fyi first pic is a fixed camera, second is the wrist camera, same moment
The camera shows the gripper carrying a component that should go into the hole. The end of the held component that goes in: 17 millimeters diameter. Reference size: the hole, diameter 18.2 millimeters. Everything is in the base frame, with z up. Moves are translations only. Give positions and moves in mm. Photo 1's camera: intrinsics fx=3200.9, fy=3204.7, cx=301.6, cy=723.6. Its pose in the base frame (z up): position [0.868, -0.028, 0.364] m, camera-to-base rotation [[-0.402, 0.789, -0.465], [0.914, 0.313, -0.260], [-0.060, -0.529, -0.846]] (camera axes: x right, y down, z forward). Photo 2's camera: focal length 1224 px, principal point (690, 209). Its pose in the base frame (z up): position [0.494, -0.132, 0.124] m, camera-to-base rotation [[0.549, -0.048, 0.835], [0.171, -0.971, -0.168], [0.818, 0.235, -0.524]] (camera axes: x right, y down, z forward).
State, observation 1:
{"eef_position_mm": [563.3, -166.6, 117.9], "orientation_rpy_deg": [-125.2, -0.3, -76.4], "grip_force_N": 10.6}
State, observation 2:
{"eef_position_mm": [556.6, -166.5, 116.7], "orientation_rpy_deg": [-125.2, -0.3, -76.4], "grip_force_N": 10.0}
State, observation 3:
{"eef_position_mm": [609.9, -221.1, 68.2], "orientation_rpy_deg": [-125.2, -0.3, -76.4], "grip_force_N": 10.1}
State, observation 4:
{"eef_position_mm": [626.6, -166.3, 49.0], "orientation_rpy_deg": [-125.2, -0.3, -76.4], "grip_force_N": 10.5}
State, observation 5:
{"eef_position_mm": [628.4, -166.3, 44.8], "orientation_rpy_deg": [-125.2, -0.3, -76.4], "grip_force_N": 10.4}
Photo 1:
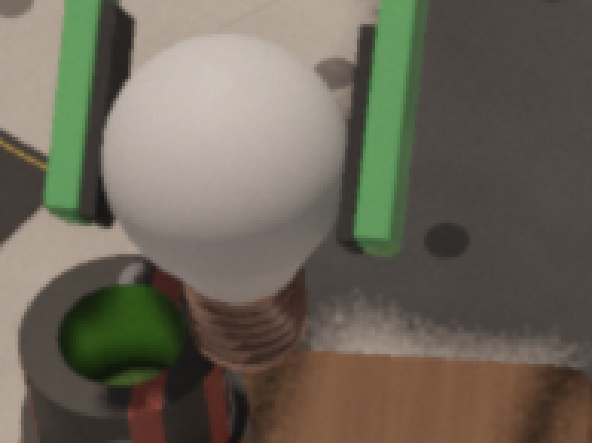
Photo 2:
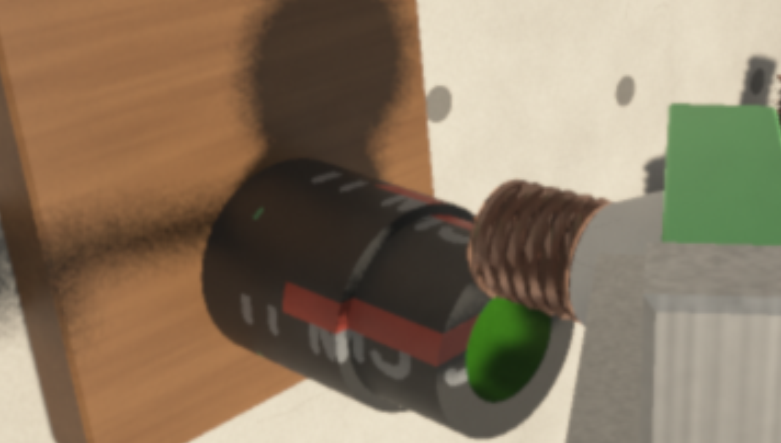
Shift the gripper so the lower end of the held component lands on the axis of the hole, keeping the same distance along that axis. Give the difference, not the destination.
[6.9, -16.9, 0.0]
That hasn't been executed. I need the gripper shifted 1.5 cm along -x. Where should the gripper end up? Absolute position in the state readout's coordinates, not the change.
[613.4, -166.3, 44.8]
